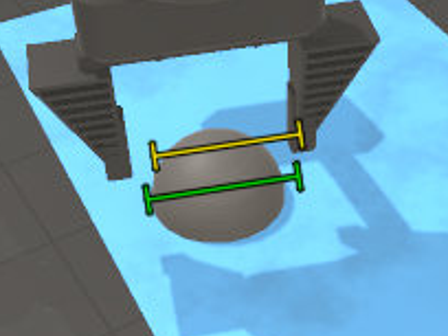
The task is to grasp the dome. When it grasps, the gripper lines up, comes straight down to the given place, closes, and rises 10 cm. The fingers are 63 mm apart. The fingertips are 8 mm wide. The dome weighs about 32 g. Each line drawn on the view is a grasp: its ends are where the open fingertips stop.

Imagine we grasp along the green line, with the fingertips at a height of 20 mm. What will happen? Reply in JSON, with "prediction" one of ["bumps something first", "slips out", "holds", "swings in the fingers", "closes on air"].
{"prediction": "slips out"}
